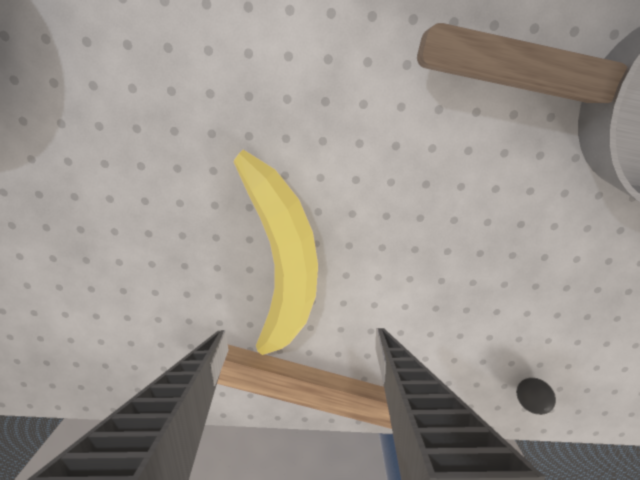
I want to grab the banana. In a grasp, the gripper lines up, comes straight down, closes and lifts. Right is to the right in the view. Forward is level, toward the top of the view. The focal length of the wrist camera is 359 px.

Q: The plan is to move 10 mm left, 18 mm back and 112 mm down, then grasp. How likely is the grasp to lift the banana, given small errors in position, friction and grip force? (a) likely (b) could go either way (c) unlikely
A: b

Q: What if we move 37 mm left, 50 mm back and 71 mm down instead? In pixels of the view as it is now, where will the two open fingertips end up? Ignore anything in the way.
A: (204, 336) and (302, 335)

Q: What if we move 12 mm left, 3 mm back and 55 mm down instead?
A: (229, 288) and (342, 286)

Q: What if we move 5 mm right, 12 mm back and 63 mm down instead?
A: (261, 294) and (367, 293)

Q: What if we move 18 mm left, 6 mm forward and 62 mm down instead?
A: (221, 268) and (332, 266)

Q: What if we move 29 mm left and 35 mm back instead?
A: (174, 399) and (312, 397)

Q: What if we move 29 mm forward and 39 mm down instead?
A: (240, 248) and (367, 246)
